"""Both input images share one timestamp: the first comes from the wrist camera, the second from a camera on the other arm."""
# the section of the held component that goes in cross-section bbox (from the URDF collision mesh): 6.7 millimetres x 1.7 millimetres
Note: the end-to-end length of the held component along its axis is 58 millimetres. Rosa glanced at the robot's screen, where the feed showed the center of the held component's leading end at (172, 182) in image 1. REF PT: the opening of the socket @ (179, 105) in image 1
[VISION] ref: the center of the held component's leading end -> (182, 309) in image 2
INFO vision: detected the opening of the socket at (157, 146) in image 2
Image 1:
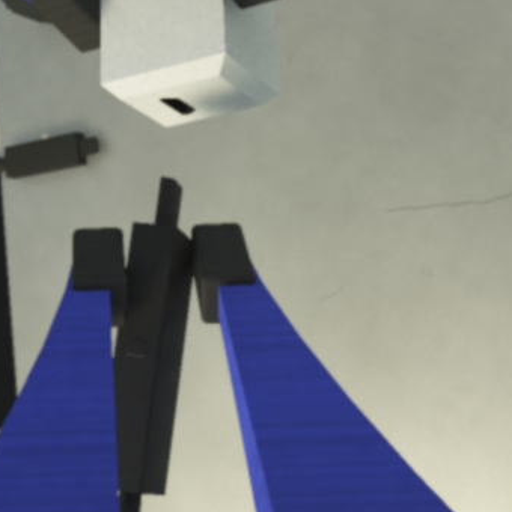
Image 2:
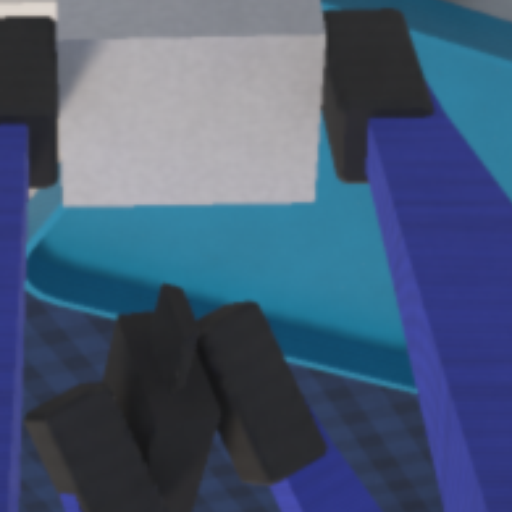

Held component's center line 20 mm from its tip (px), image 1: (153, 327)
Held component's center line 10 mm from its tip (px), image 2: (162, 384)
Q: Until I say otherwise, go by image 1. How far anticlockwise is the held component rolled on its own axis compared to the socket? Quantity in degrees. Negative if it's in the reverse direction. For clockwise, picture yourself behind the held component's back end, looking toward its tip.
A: -15
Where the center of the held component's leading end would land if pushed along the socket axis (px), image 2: (183, 195)
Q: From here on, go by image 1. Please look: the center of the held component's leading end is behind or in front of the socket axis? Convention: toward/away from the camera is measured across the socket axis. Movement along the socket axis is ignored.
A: In front
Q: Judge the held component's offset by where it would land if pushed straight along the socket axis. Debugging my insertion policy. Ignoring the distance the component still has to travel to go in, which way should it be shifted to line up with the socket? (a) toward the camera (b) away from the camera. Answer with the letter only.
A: b
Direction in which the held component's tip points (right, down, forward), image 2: [0.12, -0.79, -0.60]
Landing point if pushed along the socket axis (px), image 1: (170, 90)
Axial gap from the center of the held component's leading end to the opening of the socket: 13.8 mm
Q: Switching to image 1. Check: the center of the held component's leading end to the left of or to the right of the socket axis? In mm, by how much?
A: Left, 1.1 mm
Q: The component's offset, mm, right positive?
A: -1.1 mm
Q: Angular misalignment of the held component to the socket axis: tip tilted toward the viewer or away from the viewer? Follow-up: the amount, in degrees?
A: Toward, 4 degrees
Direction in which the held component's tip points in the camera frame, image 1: [0.15, -0.95, 0.26]
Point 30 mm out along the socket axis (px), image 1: (183, 308)
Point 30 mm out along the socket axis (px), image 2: (157, 379)
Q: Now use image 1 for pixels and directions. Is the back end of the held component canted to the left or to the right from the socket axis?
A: Left
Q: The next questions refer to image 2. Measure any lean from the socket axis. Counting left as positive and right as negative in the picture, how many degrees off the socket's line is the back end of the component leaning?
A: 10°
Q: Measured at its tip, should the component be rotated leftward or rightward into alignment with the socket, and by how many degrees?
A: Leftward, 10°
